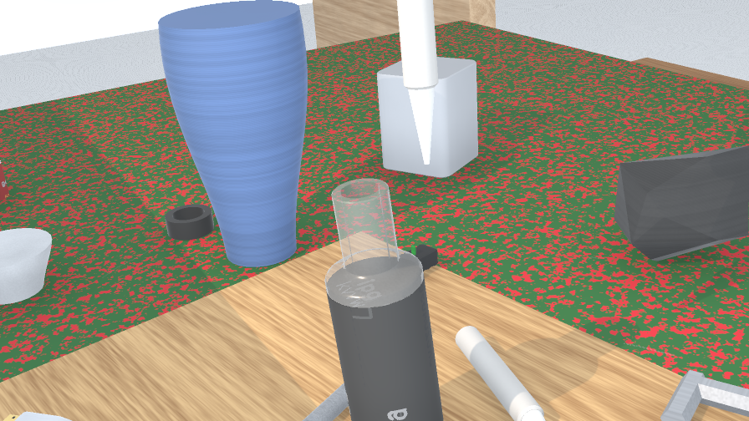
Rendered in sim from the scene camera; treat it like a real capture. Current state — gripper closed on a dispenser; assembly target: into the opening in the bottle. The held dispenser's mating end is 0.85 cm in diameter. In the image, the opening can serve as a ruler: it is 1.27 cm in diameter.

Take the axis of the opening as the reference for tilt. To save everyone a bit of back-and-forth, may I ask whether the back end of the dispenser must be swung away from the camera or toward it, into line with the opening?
Toward
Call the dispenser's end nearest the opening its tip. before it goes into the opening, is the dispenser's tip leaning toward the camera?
yes
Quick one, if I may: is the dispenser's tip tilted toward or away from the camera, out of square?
Toward
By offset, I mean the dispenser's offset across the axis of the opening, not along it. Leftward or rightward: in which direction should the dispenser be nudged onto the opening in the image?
Leftward
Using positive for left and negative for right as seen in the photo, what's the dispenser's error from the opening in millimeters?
-22.8 mm
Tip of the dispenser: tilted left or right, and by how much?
Left by 3°
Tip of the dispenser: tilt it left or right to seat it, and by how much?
Right by 3°
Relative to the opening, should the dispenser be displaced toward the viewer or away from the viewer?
Toward the viewer
